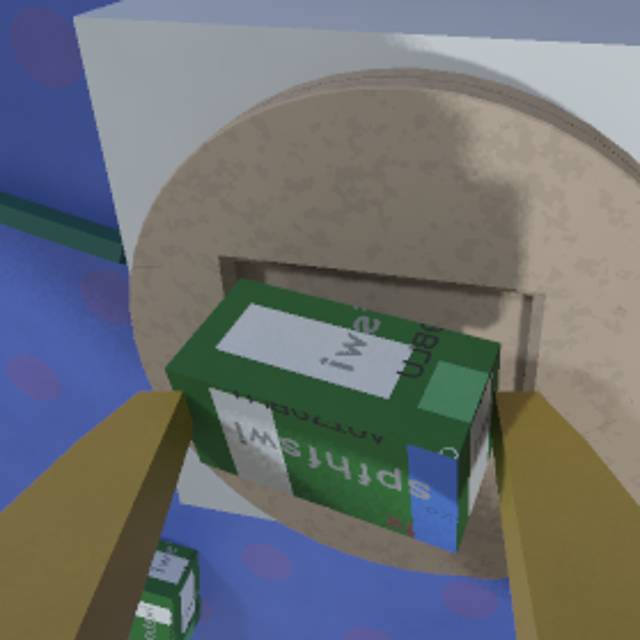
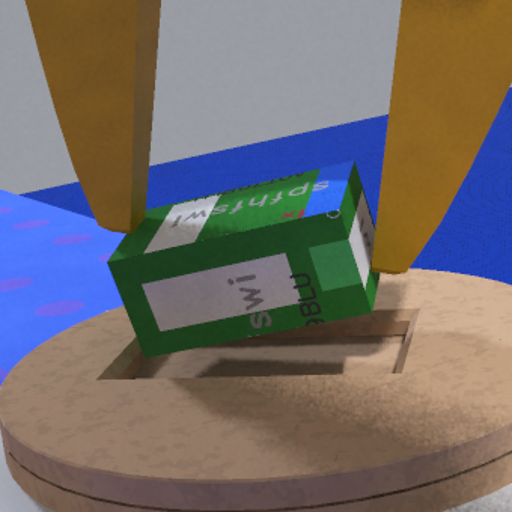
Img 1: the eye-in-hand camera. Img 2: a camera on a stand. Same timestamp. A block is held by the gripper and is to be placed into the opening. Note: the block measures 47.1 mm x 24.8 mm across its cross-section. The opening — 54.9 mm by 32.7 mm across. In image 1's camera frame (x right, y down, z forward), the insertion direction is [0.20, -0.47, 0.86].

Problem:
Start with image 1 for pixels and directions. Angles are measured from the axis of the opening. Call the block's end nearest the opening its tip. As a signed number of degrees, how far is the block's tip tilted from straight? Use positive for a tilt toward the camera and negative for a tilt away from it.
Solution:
+12°
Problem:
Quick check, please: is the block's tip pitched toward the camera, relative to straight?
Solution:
Yes
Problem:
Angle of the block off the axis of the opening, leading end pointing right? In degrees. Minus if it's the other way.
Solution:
6
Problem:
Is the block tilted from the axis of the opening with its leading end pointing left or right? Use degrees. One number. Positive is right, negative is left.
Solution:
6
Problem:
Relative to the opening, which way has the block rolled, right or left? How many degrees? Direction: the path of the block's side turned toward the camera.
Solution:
0 degrees
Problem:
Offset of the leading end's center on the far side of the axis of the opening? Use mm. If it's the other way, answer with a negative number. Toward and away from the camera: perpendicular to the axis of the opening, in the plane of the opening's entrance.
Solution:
-4
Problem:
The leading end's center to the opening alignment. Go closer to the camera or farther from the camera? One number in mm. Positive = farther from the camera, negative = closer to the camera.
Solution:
4
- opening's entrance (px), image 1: (376, 356)
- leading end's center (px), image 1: (368, 358)
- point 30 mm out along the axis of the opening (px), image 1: (328, 481)
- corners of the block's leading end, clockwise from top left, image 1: (241, 277), (501, 342), (495, 439), (264, 371)
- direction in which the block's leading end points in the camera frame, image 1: [0.37, -0.58, 0.73]
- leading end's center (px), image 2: (266, 306)
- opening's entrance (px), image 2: (264, 342)
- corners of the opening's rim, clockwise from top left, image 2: (159, 320), (409, 311), (392, 369), (108, 375)
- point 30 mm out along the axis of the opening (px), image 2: (248, 197)
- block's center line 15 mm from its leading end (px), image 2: (243, 240)
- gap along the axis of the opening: 6 mm
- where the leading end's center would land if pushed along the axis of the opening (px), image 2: (270, 335)
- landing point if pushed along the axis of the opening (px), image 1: (376, 337)
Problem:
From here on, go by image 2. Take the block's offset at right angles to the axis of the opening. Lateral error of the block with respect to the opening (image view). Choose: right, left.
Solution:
Right
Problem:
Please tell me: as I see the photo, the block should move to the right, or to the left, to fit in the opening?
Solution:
To the left
